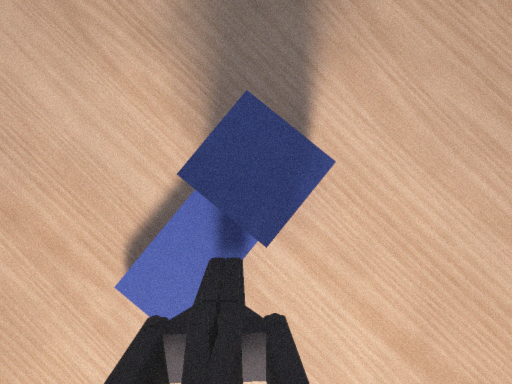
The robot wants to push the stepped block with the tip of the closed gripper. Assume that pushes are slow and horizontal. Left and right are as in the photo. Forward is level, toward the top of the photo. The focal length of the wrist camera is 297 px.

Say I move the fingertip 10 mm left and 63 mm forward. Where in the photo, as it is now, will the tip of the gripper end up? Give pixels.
(207, 153)

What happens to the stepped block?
It slides, and turns clockwise by about 15° (seen from above).
